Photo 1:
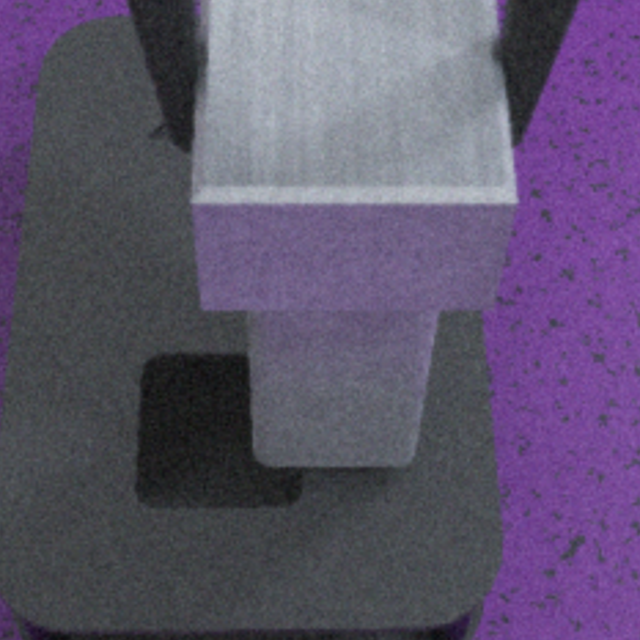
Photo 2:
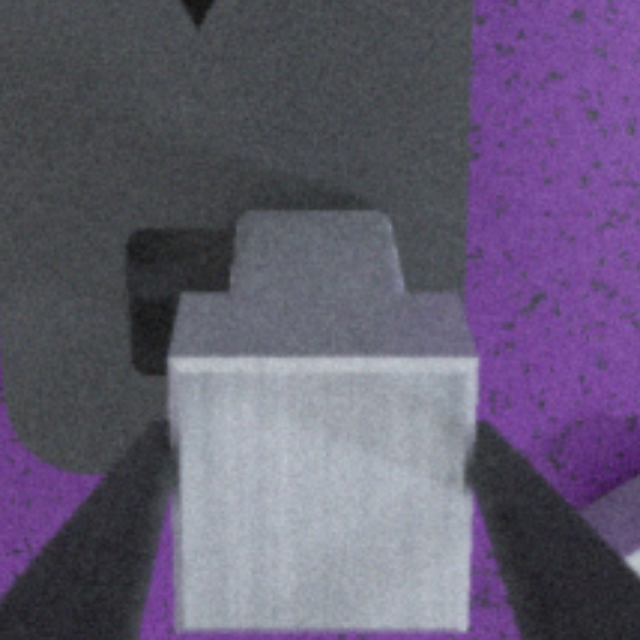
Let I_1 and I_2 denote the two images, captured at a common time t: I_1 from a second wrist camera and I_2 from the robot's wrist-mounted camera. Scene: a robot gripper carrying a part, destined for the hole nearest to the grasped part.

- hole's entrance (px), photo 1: [220, 427]
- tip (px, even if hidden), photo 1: [333, 393]
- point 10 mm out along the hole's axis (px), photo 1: [217, 394]
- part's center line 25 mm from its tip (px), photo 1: [338, 295]
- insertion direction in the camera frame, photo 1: [0.00, 0.59, 0.81]
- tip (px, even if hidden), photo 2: [313, 283]
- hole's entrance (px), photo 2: [206, 303]
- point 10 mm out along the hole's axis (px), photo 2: [202, 329]
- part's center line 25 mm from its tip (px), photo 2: [316, 348]
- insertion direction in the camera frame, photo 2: [0.00, -0.35, 0.94]
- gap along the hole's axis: 2.4 mm
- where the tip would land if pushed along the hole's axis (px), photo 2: [313, 277]
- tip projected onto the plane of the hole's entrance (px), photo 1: [332, 401]
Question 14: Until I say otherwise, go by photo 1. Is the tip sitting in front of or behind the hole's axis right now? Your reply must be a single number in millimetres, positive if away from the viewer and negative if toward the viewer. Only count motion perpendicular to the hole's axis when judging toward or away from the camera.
3.4
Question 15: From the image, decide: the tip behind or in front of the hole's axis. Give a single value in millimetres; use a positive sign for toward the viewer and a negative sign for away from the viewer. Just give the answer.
-3.4
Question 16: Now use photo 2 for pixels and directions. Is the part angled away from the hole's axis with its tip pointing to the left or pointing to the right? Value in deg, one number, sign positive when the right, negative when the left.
0.3
